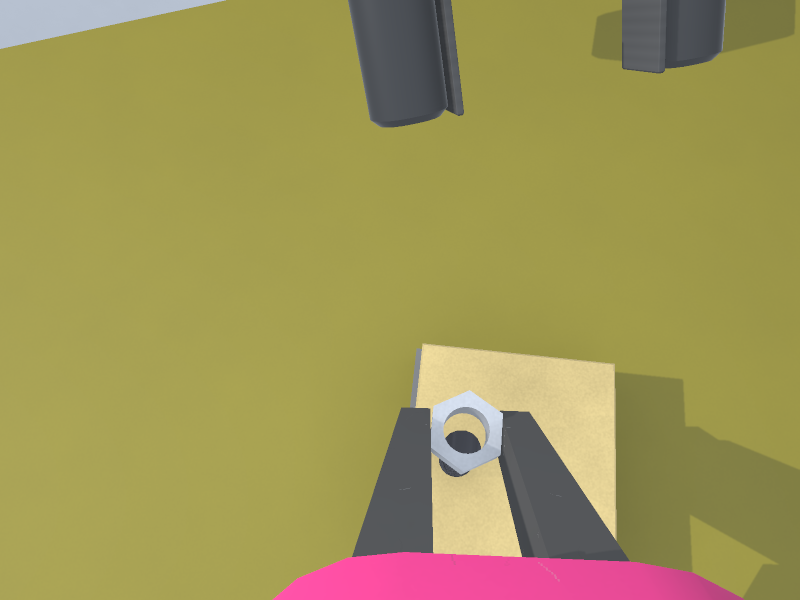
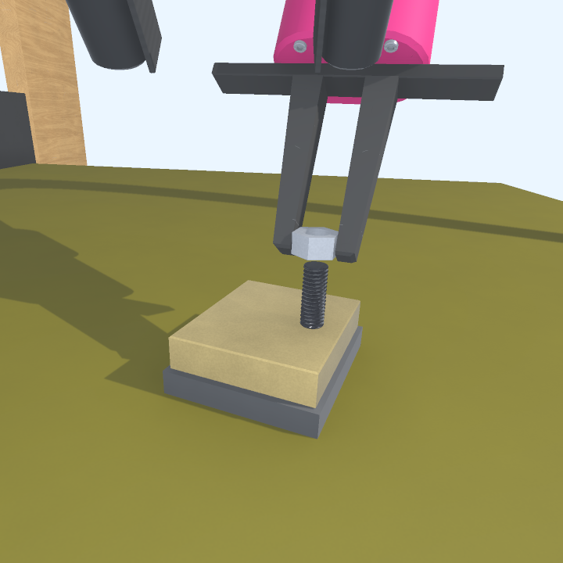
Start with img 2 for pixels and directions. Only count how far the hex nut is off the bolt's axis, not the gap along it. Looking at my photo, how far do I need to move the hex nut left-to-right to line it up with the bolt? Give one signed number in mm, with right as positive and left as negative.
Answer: +0.6 mm
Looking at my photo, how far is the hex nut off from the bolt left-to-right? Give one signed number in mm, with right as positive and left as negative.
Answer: -0.6 mm
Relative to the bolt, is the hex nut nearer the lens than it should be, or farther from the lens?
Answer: Nearer
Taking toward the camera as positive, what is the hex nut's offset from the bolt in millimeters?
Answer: 2.8 mm
